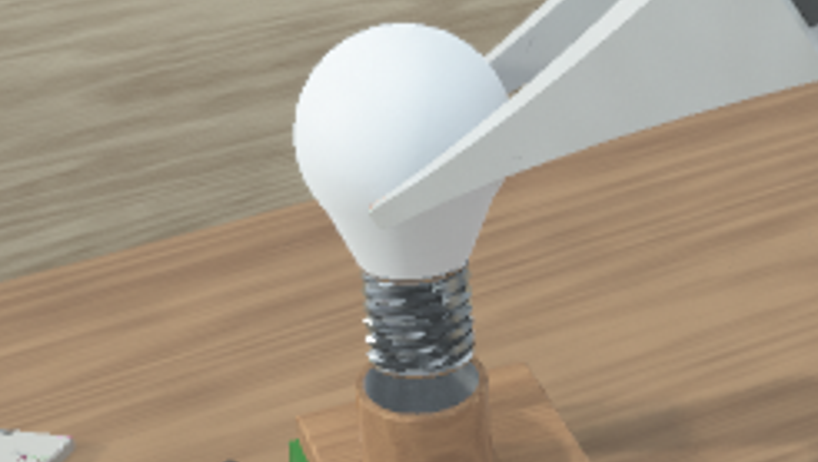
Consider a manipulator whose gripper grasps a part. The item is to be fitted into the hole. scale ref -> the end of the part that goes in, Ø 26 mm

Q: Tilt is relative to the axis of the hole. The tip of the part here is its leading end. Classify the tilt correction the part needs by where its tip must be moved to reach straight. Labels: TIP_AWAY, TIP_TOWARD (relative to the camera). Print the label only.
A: TIP_AWAY
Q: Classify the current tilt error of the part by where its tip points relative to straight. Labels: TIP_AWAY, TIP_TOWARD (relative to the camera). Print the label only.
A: TIP_TOWARD
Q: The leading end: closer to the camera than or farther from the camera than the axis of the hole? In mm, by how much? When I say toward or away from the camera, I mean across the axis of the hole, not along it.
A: farther, 1 mm
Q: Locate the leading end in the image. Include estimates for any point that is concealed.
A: [422, 357]
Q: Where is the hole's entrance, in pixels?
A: [421, 380]
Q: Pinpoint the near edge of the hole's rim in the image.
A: [423, 414]
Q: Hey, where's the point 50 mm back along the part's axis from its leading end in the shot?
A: [406, 159]
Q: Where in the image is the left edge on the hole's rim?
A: [363, 385]
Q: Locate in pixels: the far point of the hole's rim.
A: [418, 348]
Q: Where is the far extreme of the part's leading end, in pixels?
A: [420, 336]
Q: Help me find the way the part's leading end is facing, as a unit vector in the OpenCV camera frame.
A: [0.05, 0.92, 0.39]
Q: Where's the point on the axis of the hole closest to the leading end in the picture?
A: [419, 360]
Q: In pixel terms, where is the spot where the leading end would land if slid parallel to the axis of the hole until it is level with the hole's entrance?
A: [423, 377]
